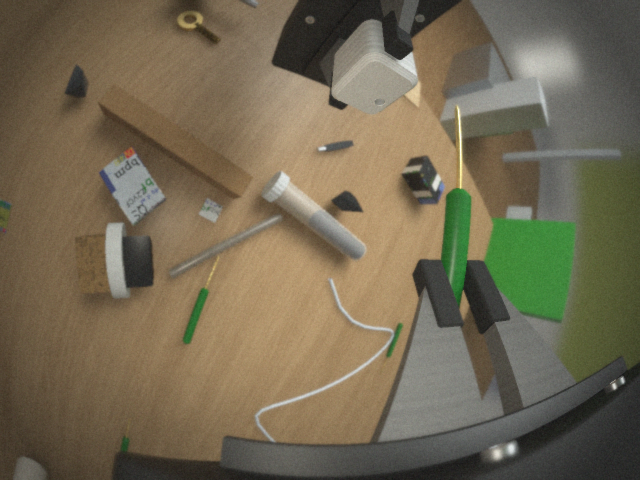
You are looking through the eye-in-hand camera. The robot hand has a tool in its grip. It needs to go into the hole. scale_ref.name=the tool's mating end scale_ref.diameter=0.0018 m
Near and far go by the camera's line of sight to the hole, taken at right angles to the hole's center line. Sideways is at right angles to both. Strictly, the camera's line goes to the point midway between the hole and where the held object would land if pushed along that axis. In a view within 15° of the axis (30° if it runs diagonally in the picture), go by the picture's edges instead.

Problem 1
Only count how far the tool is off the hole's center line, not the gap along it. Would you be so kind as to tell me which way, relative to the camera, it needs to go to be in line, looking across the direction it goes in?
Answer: Away from the camera

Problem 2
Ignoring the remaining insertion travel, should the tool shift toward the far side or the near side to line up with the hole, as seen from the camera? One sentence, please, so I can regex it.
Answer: It should shift toward the far side.

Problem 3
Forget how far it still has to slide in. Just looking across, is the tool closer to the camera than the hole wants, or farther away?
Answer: closer

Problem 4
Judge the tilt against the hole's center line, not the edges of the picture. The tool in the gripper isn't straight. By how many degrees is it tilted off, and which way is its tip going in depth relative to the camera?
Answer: 8°, tip toward the camera

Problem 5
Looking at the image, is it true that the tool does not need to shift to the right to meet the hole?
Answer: Yes

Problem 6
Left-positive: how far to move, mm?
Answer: 28.0 mm

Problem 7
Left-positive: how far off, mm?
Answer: -28.0 mm

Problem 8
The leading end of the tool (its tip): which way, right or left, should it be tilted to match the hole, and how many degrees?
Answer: Left, 6°

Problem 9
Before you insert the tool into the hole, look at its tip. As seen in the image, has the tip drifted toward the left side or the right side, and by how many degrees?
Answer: The right side, 6 degrees
